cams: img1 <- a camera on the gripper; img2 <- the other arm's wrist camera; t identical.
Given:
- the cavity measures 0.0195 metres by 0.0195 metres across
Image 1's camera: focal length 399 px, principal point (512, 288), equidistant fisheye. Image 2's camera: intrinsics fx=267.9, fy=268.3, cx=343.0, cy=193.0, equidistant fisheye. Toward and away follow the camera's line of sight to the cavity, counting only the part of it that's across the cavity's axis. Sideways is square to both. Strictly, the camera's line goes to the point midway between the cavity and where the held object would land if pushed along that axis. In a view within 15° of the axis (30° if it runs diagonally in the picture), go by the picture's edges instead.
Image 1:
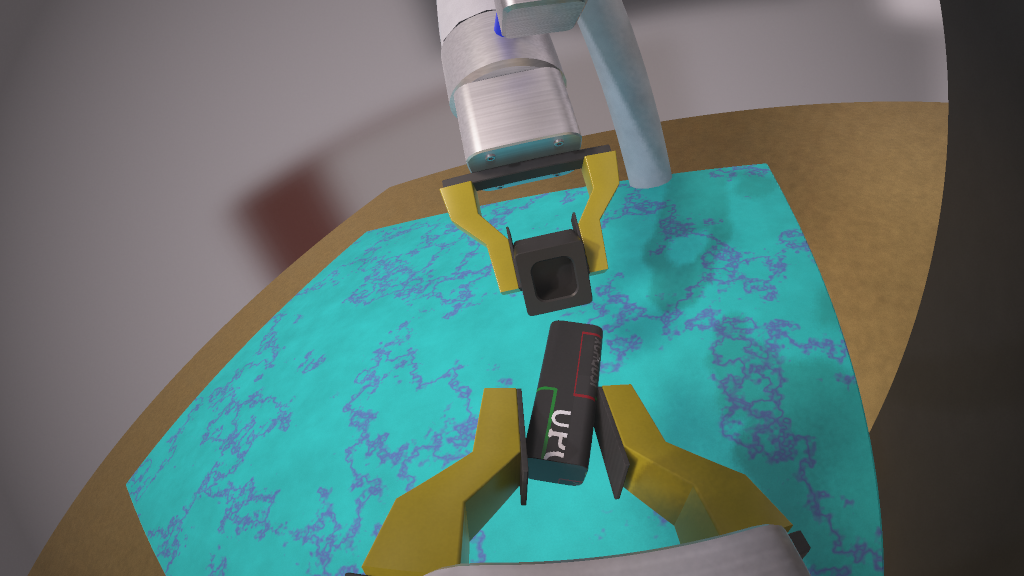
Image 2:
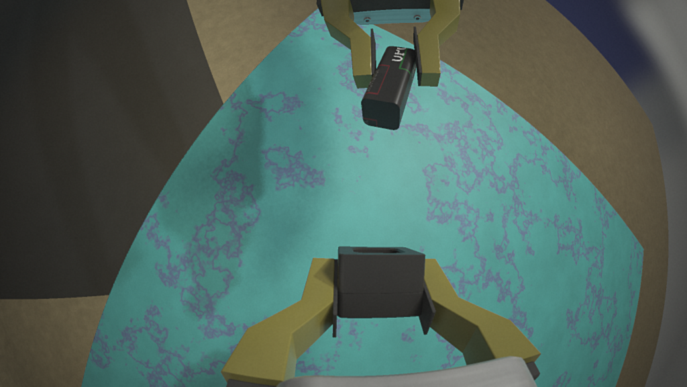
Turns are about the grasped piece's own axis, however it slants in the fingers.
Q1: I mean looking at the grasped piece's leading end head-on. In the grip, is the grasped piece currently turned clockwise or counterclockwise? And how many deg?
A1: 3° clockwise
